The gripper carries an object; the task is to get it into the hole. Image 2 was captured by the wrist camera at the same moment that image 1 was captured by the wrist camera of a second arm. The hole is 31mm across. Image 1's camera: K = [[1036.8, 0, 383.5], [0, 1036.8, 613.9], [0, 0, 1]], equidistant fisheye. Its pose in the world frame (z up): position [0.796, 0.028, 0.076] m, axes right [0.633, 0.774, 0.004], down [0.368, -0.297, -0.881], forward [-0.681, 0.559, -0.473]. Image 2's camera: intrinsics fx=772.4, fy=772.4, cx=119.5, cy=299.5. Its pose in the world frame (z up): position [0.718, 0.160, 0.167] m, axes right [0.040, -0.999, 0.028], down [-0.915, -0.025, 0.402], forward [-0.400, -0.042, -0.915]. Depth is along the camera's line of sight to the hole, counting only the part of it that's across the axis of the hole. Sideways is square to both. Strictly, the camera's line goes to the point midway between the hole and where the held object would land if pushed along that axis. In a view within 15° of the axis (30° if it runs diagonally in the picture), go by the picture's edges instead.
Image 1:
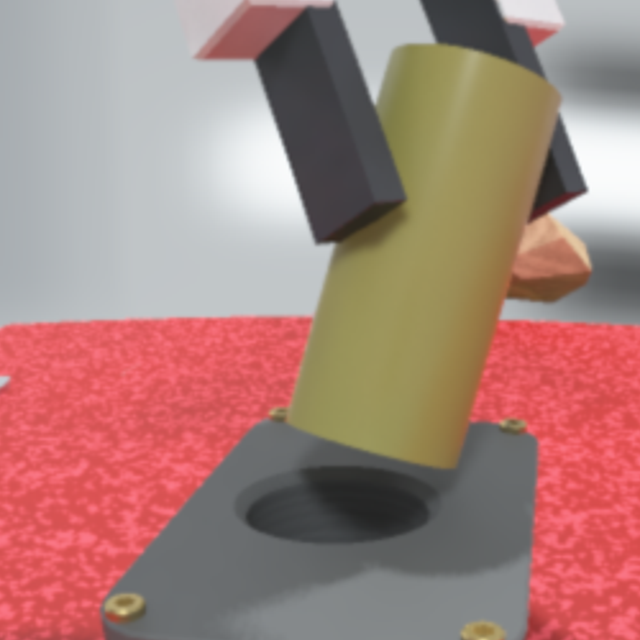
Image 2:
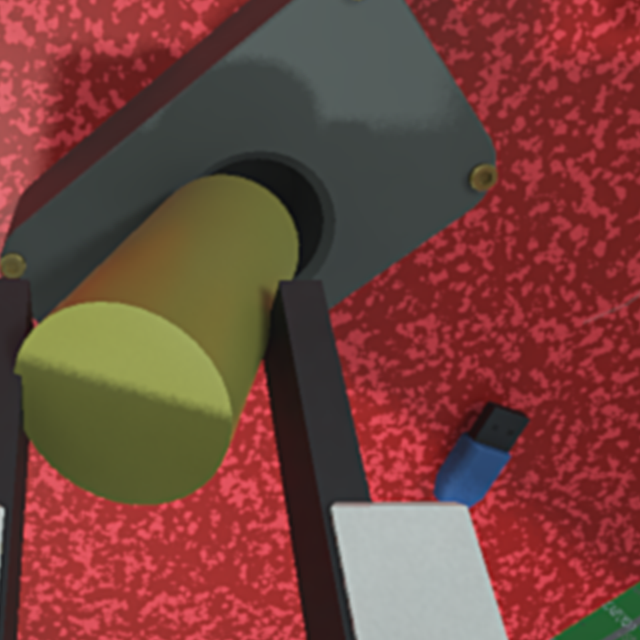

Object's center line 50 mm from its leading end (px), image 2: (152, 355)
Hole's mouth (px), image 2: (253, 232)
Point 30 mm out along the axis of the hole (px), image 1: (335, 325)
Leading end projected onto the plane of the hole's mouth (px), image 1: (371, 489)
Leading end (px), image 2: (223, 247)
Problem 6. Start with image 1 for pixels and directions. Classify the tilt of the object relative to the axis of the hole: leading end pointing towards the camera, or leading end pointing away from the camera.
Towards
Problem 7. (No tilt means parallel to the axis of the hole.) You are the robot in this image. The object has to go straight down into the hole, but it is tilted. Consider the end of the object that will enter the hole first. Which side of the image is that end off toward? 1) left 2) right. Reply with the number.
1
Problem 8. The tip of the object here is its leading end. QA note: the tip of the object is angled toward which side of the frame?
Left
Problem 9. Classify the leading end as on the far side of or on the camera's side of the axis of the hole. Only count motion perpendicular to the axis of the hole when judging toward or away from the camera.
Far side
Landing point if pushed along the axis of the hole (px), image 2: (217, 234)
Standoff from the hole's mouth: 8.4 mm
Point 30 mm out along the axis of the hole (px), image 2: (285, 286)
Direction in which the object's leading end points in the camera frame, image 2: [0.32, -0.38, 0.87]
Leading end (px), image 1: (371, 443)
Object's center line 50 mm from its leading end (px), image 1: (451, 161)
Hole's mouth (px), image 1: (337, 501)
